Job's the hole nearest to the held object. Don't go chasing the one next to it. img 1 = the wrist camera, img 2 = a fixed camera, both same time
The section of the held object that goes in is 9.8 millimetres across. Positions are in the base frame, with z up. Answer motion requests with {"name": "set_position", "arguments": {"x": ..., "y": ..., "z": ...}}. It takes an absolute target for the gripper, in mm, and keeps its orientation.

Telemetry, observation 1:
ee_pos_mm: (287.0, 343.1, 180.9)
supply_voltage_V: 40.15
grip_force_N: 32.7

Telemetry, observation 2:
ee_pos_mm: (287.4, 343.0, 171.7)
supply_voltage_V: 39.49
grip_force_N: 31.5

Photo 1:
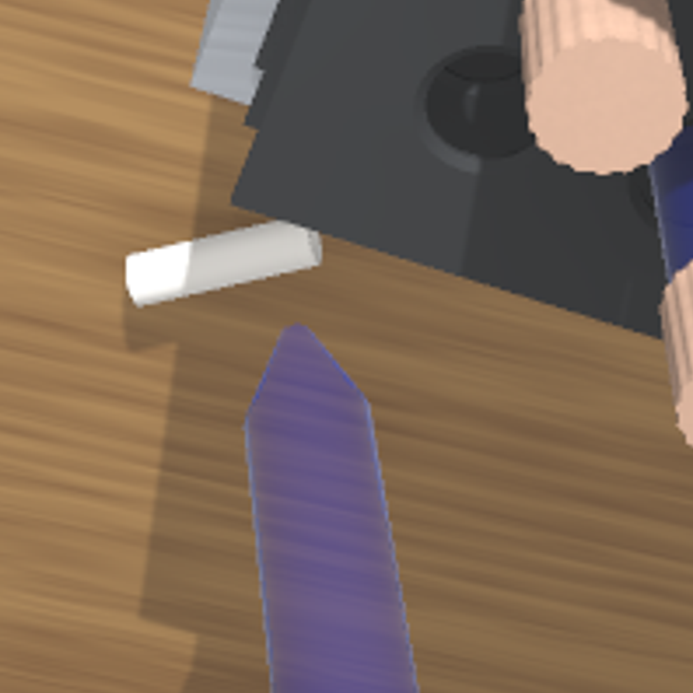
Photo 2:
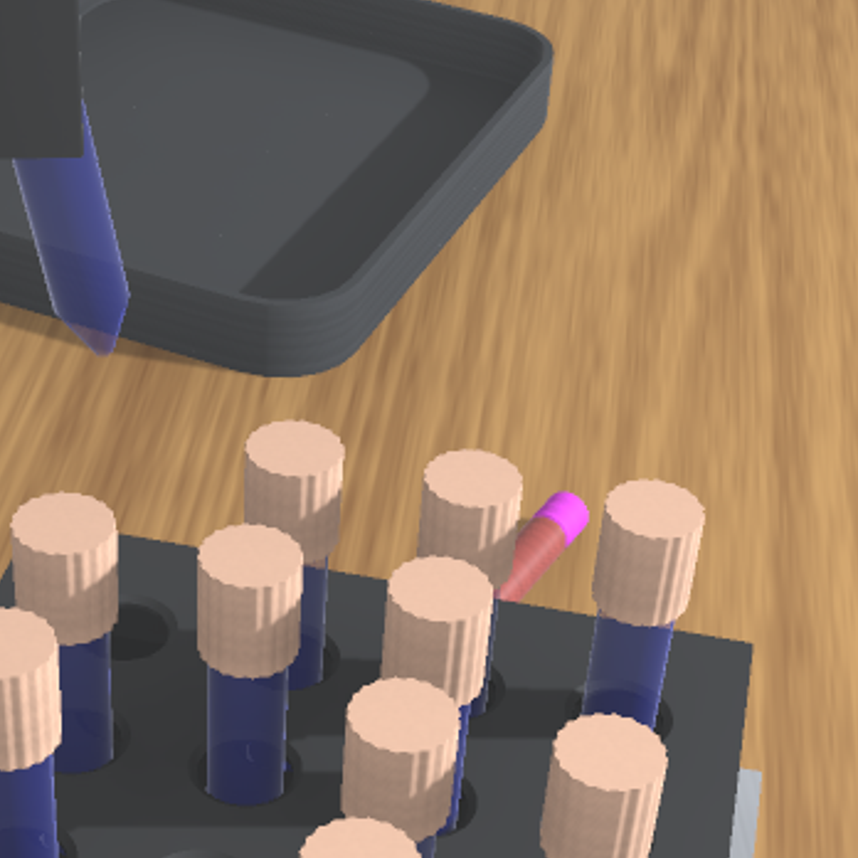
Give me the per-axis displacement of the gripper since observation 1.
(0.4, -0.1, -9.2)

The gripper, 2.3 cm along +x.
{"name": "set_position", "arguments": {"x": 310.4, "y": 343.0, "z": 171.7}}

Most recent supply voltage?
39.49 V

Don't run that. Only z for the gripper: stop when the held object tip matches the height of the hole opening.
{"name": "set_position", "arguments": {"x": 287.4, "y": 343.0, "z": 138.4}}
